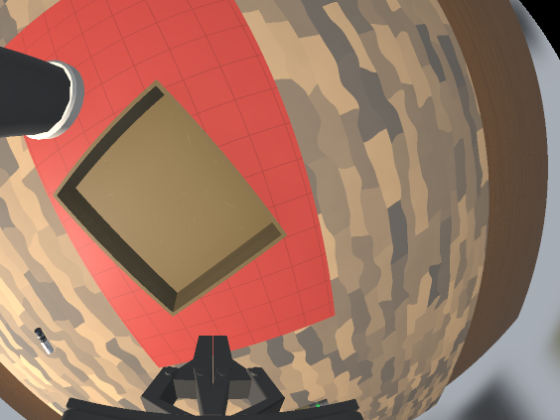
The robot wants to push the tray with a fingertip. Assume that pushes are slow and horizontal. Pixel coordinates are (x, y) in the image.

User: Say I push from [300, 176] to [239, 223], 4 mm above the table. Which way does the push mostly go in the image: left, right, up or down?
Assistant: left

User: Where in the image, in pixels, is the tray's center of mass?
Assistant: [167, 204]

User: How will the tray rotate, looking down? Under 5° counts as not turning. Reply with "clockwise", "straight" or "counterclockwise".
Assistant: clockwise
